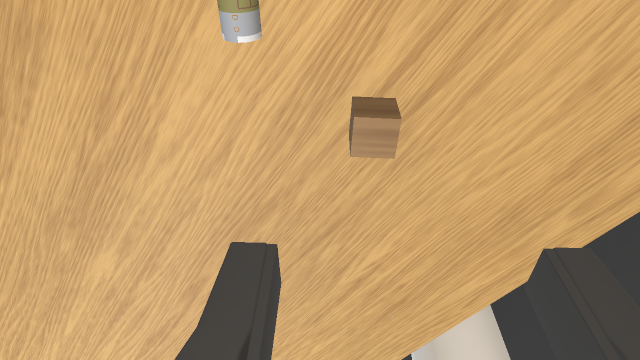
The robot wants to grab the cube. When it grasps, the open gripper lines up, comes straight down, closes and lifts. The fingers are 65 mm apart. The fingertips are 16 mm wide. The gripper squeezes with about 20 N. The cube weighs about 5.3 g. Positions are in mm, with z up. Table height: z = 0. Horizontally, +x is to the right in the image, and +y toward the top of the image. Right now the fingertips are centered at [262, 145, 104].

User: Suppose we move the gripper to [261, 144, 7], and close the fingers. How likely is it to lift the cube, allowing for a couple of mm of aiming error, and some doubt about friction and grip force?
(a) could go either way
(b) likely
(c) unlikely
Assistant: b

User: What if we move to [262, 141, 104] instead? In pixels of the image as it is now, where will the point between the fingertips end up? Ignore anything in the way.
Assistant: [403, 275]

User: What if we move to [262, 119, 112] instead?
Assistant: [397, 350]
